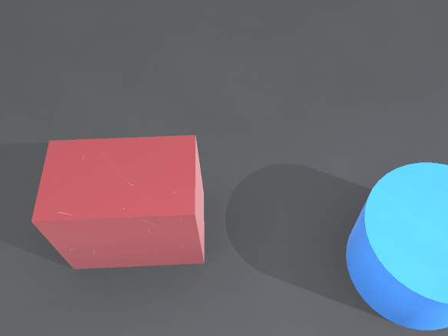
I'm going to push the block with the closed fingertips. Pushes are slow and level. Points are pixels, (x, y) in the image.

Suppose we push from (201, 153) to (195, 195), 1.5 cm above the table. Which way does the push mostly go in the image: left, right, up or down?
down

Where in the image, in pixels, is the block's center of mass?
(131, 205)

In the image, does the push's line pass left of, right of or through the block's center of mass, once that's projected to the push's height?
Right of it

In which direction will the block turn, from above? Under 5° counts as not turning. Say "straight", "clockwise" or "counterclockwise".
clockwise
